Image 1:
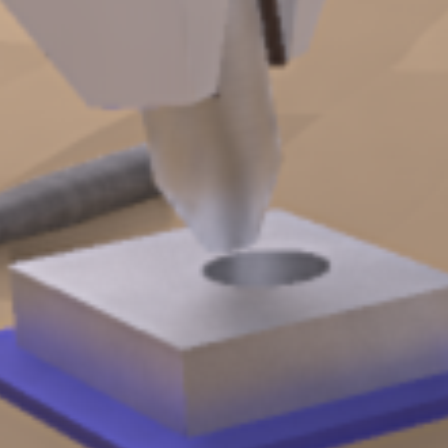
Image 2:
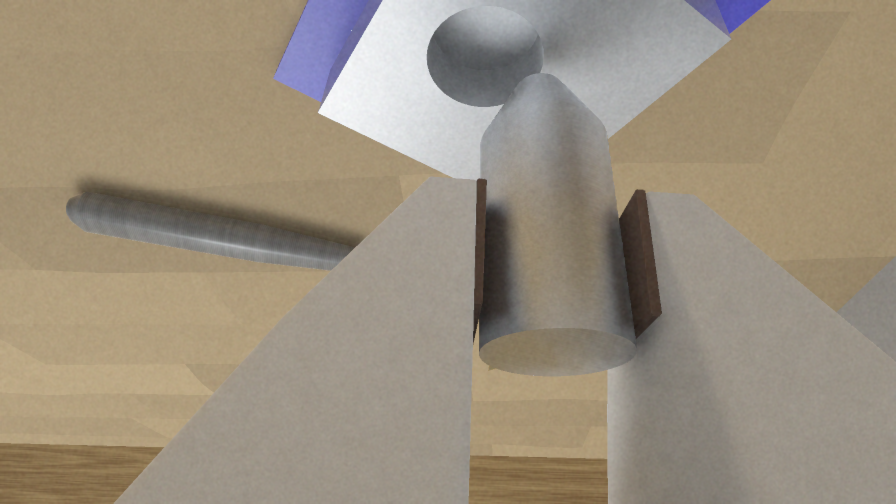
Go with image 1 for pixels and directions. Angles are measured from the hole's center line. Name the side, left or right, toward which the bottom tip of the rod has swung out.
right

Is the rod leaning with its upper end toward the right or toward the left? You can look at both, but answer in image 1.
Its upper end is leaning toward the left.

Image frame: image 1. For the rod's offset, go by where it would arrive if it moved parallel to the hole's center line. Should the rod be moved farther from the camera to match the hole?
Yes

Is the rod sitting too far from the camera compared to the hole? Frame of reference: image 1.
No

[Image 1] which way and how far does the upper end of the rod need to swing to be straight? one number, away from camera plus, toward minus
-2°

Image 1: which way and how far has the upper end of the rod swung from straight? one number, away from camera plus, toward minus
+2°

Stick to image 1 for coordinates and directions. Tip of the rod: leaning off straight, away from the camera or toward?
Toward

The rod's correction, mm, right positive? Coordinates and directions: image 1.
5.3 mm
